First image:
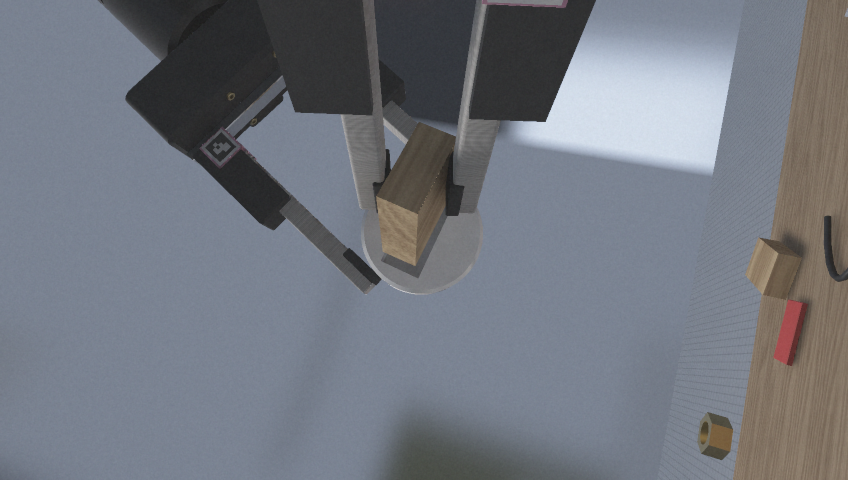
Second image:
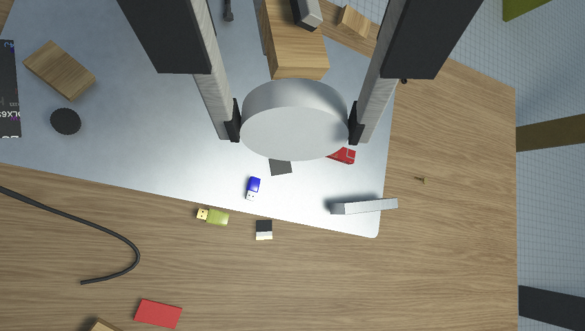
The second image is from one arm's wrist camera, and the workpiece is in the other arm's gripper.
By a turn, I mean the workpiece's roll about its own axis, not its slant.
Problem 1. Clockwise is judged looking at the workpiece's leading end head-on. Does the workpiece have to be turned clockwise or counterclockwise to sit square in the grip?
Clockwise
